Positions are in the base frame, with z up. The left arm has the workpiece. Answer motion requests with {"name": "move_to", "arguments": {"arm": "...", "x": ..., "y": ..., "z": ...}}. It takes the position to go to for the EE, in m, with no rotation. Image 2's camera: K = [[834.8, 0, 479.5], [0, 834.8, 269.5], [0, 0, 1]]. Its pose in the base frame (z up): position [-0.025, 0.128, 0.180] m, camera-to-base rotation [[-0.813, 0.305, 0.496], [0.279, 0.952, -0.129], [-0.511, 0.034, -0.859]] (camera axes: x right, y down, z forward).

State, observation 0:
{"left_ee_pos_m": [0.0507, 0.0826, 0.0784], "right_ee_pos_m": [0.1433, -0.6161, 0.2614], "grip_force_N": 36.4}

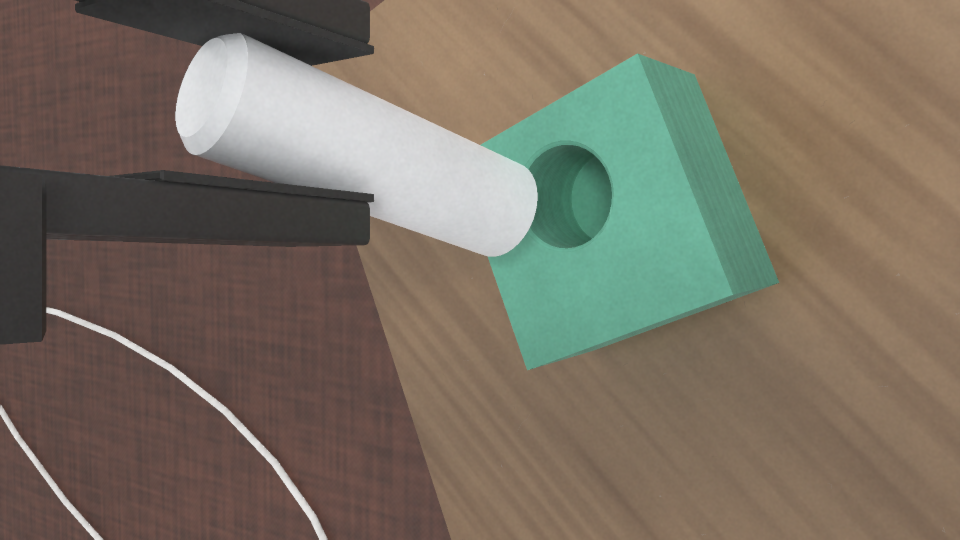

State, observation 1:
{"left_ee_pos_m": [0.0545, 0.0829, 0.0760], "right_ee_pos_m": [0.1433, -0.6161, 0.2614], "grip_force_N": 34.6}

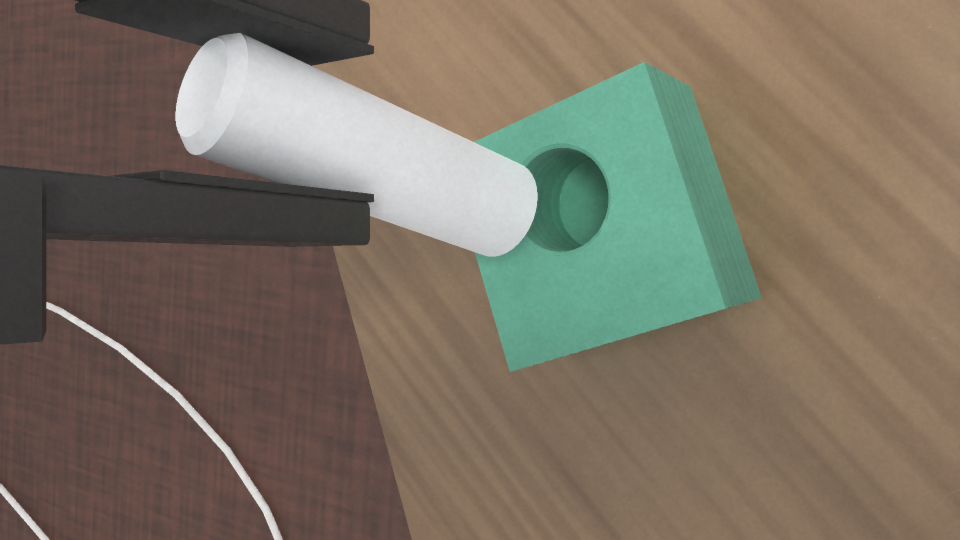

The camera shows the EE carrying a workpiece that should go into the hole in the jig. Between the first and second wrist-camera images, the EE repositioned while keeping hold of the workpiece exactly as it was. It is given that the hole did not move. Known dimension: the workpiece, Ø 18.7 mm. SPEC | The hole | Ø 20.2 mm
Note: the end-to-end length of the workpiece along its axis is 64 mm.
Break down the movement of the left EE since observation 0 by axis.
[0.0038, 0.0003, -0.0024]
